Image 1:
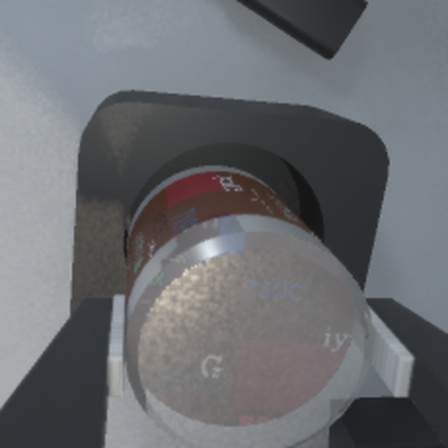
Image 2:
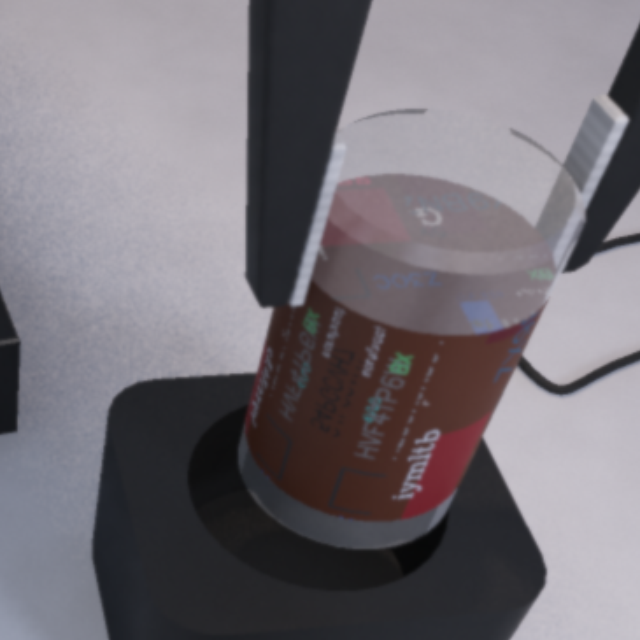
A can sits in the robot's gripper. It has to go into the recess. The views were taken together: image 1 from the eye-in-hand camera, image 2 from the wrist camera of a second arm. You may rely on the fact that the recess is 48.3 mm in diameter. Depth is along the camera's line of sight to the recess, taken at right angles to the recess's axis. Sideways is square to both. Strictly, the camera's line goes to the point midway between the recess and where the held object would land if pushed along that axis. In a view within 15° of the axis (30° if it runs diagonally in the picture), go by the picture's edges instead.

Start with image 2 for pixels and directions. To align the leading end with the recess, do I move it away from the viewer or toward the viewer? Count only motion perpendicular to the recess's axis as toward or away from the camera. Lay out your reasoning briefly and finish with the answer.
Image 2: leading end at (341, 474), recess at (317, 487)
Image 1: leading end at (209, 247), recess at (224, 244)
Let g be the gap along the axis, d the offset away from image 2's camera, and s the offset to the right in image 2
s ≈ 3.4 mm
In image 2 it looks 3.7 mm out along the axis: 0.7 g + 0.71 d - 0.01 s = 3.7
In image 1 it looks -3.4 mm across the axis (right is positive): -0.86 d - 0.51 s = -3.4
Solving: g = 3.4 mm, d = 1.9 mm
Final answer: toward

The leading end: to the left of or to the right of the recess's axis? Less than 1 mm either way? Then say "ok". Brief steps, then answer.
Leading end at (341, 474), recess at (317, 487)
Gap along the axis ≈ 3.4 mm
Pushed straight in, it lands at (337, 486)
Its miss has a component of 18.8 px to the right
Scale that way ≈ 5.5 px/mm
Offset = 18.8 / 5.5 = 3.4 mm
Final answer: right

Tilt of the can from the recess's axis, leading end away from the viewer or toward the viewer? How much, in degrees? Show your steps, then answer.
If it were straight, the can would be seen about 46° from end-on
It's seen about 46° from end-on
Its back end leans 46 - 46 = 0°
Final answer: 0 deg

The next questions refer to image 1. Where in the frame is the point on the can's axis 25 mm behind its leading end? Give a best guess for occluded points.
(221, 280)

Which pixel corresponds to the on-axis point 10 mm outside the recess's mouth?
(229, 256)

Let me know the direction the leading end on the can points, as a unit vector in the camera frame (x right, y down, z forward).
[-0.01, -0.36, 0.93]

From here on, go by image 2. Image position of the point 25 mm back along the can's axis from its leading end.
(378, 371)

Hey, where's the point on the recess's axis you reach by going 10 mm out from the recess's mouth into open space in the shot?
(330, 450)

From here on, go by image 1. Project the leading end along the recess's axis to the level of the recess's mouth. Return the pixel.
(207, 243)
